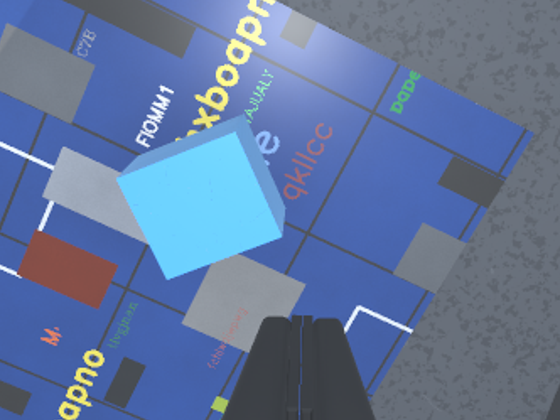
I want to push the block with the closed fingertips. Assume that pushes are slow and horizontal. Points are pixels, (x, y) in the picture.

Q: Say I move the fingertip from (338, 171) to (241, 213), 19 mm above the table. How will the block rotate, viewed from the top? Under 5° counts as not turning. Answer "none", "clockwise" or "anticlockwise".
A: clockwise
